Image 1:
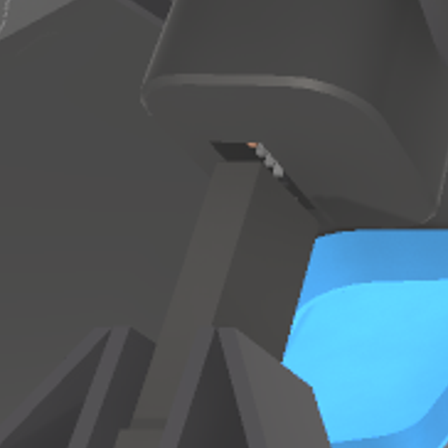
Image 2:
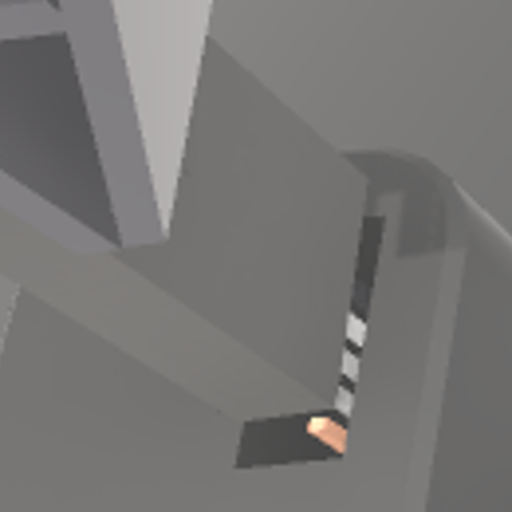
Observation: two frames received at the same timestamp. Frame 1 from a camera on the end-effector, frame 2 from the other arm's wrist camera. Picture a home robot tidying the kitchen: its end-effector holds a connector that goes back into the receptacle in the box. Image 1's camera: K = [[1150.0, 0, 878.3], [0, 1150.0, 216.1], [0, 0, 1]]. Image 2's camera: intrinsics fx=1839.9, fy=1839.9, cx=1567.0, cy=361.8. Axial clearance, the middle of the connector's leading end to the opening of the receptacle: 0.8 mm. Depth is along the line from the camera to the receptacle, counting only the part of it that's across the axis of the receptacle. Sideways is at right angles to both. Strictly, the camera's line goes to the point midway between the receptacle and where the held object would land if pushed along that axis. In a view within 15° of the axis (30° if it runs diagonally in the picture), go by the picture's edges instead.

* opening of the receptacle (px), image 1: [265, 177]
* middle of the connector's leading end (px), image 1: [271, 192]
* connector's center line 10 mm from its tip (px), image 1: [245, 279]
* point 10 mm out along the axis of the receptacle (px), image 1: [238, 264]
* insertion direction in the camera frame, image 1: [0.01, -0.88, 0.48]
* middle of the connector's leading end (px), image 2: [309, 299]
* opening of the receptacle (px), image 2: [312, 338]
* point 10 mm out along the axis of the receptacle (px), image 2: [175, 238]
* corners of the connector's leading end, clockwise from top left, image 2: [280, 193], [371, 181], [339, 411], [242, 424]
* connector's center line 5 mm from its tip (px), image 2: [243, 249]
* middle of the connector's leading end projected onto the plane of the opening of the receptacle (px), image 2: [318, 306]
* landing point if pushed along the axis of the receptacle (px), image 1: [273, 185]

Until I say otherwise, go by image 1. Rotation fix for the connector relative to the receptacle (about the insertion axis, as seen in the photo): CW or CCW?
CW

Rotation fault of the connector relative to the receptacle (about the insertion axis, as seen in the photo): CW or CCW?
CCW

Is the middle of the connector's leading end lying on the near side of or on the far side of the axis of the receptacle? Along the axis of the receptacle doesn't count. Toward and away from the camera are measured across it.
far side

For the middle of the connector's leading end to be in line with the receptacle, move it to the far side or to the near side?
near side

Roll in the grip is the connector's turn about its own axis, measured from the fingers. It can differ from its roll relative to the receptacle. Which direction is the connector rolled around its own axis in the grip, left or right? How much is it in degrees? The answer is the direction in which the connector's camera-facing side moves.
0.0°

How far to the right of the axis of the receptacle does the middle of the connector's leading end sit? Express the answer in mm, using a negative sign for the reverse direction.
0.9

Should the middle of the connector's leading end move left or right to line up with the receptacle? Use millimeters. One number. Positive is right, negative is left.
-0.9

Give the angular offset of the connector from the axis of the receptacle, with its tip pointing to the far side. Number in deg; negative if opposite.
0.0
